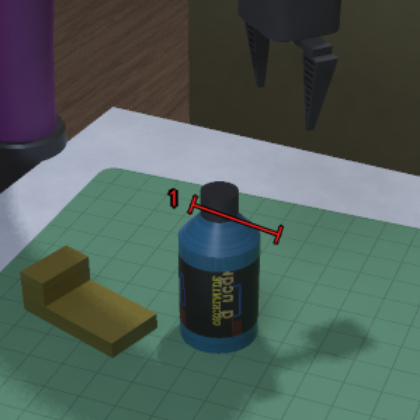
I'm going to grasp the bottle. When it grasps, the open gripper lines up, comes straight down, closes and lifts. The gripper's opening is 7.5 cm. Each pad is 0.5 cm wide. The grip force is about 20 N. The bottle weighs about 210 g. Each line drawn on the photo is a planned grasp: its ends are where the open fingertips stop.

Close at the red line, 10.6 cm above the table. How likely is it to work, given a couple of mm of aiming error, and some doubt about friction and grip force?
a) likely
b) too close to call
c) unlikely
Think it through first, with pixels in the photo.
Open fingertips: [192, 204] and [278, 234]
Way in: clear.
The fingers overlap it by 2.0 cm from their tips.
Width at the pads: 2.9 cm
Once gripped, the pads press on it head-on.
Weight: about 210 g
Center of mass: [219, 275], 0.0 cm horizontally from the middle of where it's gripped
The pads can hold that.
Answer: a
